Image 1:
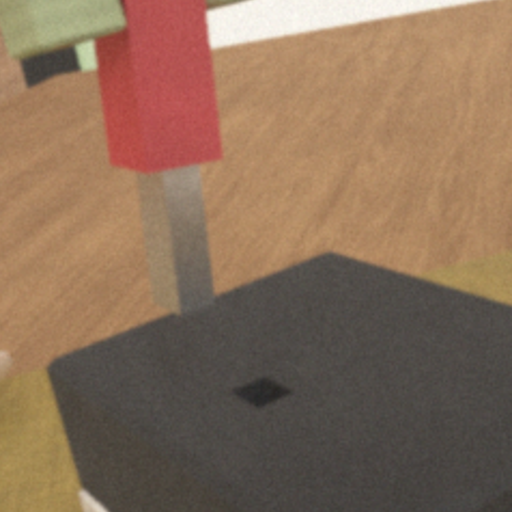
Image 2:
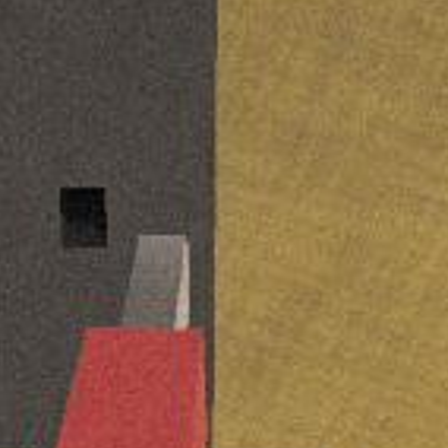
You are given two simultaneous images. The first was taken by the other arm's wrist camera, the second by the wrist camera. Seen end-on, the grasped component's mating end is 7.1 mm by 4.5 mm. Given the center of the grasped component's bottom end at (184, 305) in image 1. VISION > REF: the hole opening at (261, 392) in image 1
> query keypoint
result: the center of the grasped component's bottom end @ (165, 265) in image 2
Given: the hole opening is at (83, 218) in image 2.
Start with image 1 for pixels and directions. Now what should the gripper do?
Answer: Swing the grasped component's tail end 7° left and 2° towards the camera, pivoting on its tip. Roll it 2° clockwise, as seen from its tail end. Shift the grasped component 6 mm right and 7 mm away from the camera. Then guide it straight in.
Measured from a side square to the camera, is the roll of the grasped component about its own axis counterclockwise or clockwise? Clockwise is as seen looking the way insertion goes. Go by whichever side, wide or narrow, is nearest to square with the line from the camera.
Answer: Counterclockwise
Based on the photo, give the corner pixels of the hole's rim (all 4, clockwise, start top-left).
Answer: (229, 392), (264, 376), (293, 392), (258, 408)
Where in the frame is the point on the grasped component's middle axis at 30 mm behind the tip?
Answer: (151, 42)
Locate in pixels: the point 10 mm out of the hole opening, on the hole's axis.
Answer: (243, 318)
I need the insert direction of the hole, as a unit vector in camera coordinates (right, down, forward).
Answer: [0.19, 0.94, 0.28]
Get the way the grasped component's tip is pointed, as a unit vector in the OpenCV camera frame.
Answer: [0.08, 0.97, 0.23]
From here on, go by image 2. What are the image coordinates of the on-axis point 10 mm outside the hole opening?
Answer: (80, 268)
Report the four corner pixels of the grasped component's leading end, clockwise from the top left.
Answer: (140, 232), (186, 233), (190, 298), (144, 297)
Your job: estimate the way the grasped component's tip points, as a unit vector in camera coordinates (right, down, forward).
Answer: [0.13, -0.35, 0.93]
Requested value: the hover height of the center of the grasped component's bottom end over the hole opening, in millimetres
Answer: 16 mm
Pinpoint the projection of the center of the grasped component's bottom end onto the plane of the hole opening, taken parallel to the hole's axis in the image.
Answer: (160, 185)
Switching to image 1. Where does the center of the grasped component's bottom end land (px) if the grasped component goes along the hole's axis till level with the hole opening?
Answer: (215, 428)
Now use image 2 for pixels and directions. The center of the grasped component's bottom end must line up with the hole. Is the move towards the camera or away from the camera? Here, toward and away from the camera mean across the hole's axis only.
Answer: Away
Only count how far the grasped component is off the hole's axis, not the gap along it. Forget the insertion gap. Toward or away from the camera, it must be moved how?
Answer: Away from the camera
